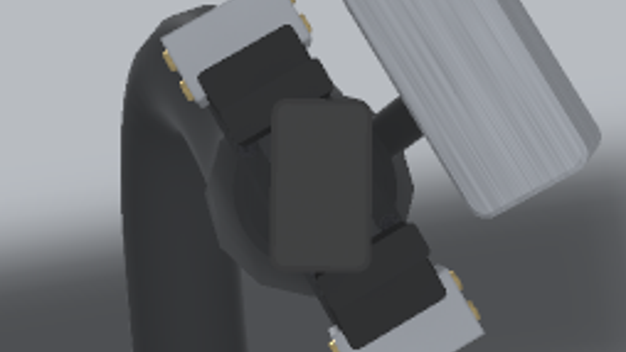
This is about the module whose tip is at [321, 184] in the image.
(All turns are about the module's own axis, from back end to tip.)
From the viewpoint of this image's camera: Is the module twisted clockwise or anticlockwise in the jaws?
clockwise
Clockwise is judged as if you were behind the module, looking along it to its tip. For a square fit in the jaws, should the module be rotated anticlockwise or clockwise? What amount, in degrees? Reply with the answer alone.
clockwise, 31°
